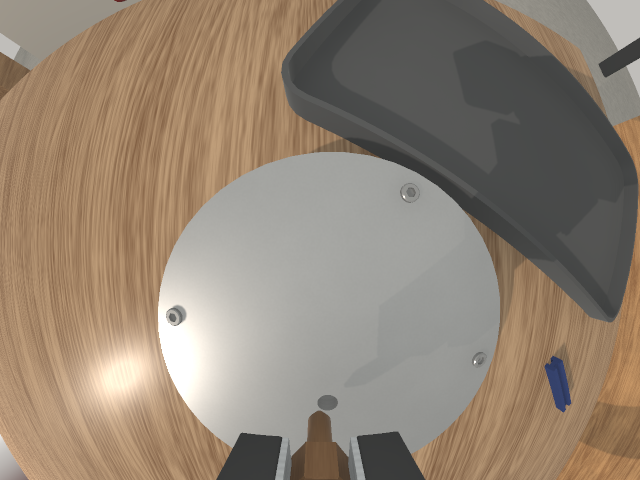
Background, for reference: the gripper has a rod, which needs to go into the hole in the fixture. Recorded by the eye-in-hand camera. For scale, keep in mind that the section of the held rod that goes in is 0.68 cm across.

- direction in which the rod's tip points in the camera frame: [-0.02, 0.01, 1.00]
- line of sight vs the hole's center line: 36 degrees
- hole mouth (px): (327, 402)
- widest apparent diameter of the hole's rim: 21 px
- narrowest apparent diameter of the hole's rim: 16 px
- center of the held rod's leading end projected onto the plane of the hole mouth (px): (319, 399)
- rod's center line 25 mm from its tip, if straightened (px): (319, 470)
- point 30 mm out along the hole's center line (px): (331, 465)
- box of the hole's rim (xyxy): [317, 394, 337, 410]
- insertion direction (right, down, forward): [-0.01, 0.01, 1.00]

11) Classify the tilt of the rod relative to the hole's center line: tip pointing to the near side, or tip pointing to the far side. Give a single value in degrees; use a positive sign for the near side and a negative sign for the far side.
0
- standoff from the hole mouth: 8.0 mm

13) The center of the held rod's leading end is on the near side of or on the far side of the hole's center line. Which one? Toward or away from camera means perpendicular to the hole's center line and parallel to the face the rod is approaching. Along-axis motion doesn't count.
near side

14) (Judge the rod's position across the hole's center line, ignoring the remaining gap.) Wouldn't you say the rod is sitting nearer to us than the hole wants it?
Yes
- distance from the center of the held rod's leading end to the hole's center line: 3.3 mm
